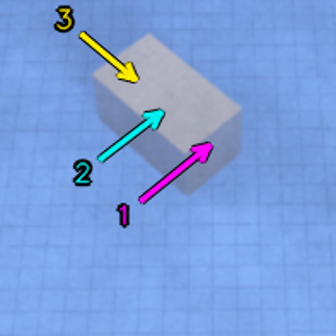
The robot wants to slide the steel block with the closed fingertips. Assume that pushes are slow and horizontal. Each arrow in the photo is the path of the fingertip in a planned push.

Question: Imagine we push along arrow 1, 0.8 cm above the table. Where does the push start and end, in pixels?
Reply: From (142, 200) to (208, 146)

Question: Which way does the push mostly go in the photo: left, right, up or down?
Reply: right

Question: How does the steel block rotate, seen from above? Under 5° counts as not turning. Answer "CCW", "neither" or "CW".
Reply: CCW
